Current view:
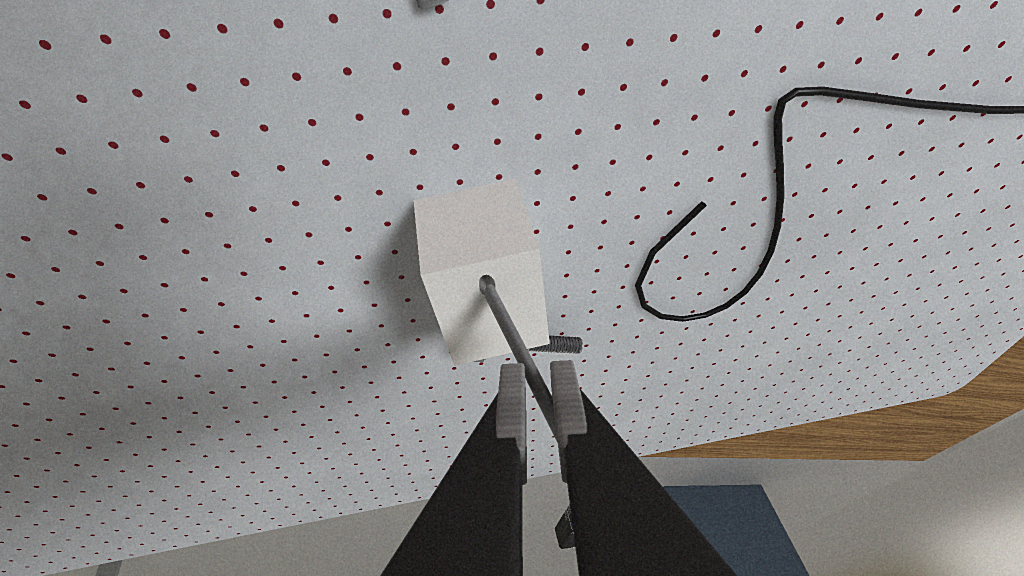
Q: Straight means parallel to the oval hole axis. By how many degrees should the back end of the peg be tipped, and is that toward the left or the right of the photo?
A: 11°, toward the left.
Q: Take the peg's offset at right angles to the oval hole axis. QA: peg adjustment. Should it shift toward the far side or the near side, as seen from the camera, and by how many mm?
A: Near side, 1.9 mm
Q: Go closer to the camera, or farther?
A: Closer.
